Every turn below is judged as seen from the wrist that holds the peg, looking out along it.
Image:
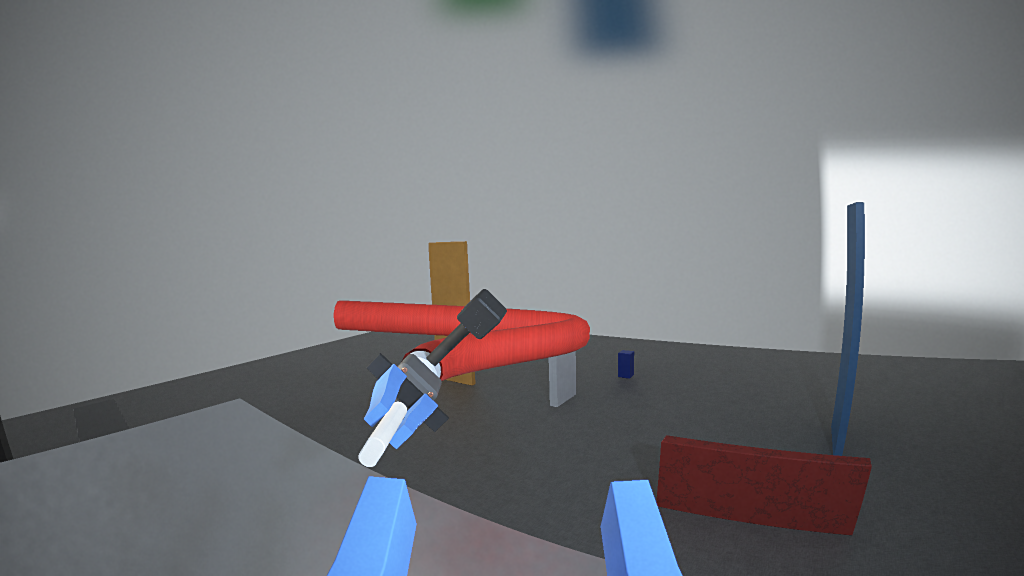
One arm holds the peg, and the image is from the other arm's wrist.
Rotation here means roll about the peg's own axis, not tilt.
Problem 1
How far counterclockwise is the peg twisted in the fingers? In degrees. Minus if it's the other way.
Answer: -10.9
